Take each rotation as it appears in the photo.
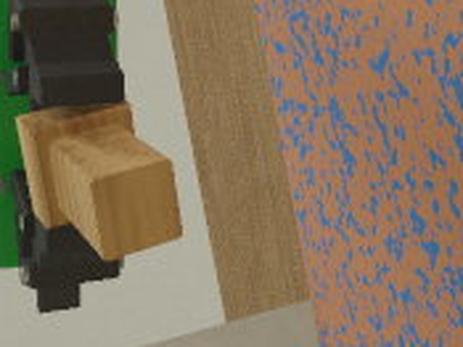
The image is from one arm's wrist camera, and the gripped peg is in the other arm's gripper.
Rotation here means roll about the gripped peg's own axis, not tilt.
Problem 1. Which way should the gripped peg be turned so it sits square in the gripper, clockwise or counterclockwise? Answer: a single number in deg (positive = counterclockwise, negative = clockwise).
-9
